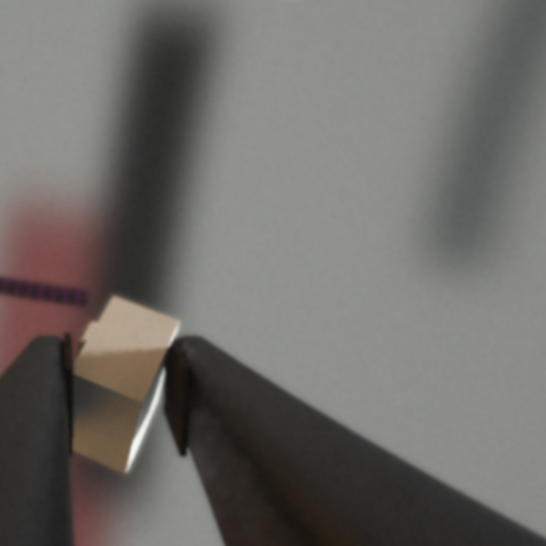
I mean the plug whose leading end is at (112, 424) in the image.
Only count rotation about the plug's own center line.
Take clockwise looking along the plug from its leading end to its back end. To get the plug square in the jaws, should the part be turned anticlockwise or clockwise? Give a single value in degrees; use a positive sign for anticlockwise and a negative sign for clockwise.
-26
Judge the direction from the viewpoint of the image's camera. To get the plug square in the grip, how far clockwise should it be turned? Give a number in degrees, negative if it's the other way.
-26
